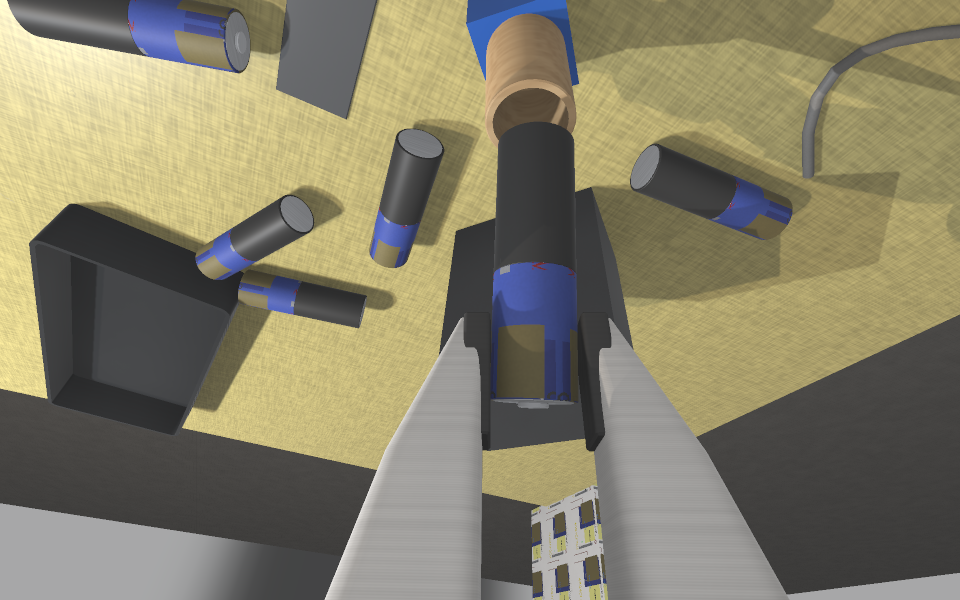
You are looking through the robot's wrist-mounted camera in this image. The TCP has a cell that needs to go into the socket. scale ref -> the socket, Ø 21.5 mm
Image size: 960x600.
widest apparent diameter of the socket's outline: 76 px
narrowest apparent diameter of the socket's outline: 65 px
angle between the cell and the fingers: 18 degrees
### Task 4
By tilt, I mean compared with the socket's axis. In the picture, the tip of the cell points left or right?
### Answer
right
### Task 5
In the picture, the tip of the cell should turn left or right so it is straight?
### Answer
left
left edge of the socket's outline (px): (493, 127)
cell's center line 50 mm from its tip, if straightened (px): (547, 292)
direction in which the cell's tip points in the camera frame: [0.04, -0.96, 0.27]
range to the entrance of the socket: 14.0 cm
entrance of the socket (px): (530, 123)
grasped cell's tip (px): (535, 144)
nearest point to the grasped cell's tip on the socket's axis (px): (531, 139)
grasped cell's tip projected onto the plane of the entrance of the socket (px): (534, 127)
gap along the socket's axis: 7 mm
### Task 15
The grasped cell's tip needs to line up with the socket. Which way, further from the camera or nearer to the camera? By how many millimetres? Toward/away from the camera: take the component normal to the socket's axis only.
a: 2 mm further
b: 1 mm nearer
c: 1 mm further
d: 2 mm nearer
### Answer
d
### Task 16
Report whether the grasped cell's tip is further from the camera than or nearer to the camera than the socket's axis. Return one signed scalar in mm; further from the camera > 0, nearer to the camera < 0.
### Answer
+2
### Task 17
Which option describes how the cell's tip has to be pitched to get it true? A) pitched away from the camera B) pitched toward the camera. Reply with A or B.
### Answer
A
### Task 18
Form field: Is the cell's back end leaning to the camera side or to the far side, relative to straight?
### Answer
The back end leans 18° to the far side.
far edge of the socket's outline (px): (532, 153)
